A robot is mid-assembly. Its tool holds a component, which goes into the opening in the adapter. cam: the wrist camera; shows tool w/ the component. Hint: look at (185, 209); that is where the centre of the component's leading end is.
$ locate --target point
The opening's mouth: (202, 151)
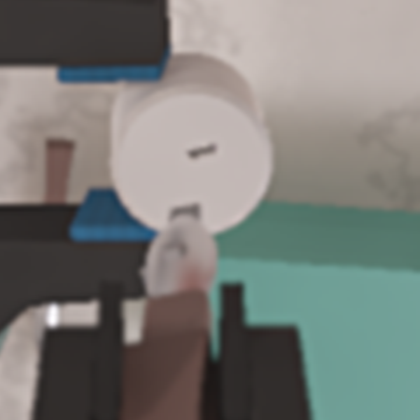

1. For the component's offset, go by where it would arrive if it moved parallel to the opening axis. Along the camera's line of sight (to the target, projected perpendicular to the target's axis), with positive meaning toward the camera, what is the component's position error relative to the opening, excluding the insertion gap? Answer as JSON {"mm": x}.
{"mm": 1.7}
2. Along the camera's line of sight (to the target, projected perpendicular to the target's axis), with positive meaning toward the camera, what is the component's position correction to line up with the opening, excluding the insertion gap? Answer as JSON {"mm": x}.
{"mm": -1.7}
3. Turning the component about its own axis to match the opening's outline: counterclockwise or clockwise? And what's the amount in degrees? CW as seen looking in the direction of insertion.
Unclear from this view: somewhere between 5.0° clockwise and 27.0° counterclockwise. I'd look again from closer, or from another side.
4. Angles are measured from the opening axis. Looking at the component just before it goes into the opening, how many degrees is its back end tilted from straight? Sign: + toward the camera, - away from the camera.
+6.0°
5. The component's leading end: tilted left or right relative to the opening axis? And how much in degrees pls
Right, 3.3°
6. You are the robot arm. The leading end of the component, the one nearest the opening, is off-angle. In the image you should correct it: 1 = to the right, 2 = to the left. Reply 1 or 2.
2
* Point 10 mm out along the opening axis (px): (206, 180)
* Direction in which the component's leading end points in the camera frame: [0.04, -0.09, 1.00]
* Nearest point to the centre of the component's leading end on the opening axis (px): (212, 218)
